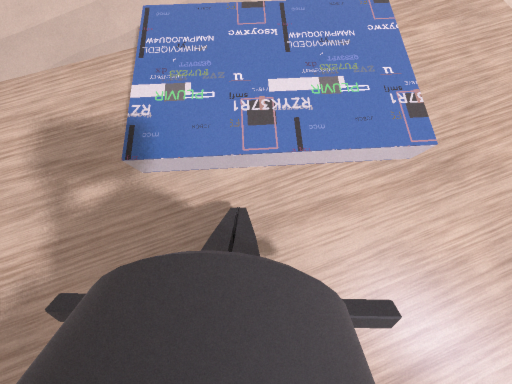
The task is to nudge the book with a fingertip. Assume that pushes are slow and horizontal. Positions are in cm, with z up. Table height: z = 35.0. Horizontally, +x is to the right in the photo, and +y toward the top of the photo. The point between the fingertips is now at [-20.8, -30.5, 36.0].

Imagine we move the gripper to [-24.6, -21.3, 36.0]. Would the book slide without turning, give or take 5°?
No

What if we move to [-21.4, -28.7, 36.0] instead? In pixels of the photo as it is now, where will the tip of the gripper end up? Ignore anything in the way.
[231, 183]
